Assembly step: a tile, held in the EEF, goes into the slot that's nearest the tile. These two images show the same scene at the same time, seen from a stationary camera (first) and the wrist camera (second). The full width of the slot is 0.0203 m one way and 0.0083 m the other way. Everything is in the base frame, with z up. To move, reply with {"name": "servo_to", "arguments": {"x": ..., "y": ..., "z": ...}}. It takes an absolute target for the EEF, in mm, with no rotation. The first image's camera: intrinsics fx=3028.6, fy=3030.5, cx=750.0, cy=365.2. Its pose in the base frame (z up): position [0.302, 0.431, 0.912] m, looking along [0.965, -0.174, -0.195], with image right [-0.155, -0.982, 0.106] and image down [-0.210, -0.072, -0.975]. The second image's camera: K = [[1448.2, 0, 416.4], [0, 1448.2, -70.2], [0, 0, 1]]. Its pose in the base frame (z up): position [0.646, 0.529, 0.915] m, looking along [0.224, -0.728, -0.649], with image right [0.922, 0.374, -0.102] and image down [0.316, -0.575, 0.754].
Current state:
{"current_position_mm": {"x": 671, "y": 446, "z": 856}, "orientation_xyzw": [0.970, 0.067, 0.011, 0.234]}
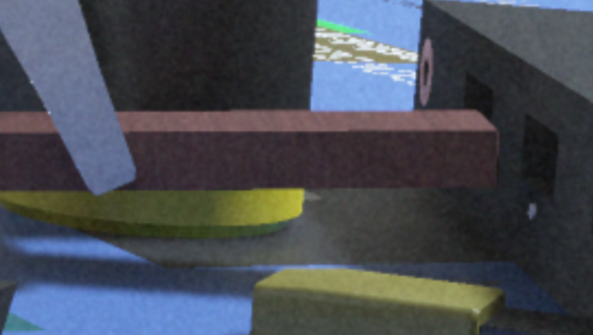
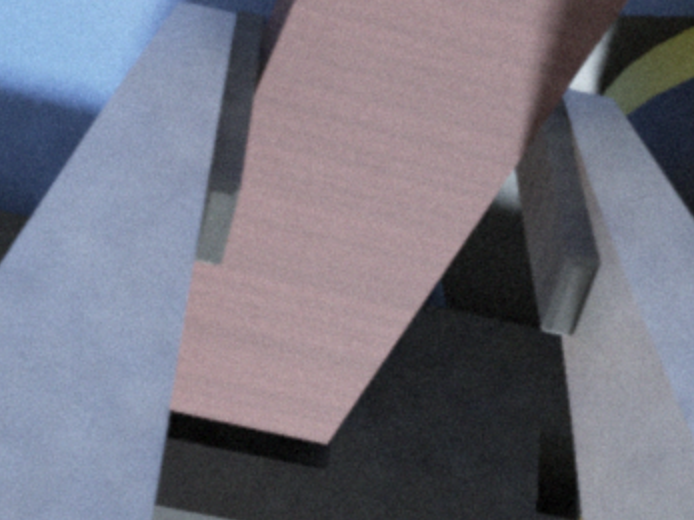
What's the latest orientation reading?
[0.970, 0.067, 0.011, 0.234]

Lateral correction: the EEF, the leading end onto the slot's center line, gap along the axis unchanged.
{"name": "servo_to", "arguments": {"x": 672, "y": 446, "z": 855}}
